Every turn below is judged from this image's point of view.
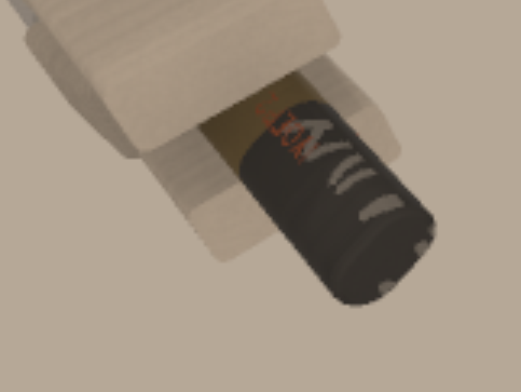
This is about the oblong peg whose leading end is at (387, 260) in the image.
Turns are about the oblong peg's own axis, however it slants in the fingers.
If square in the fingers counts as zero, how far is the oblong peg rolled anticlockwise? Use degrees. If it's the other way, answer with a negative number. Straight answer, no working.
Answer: 22
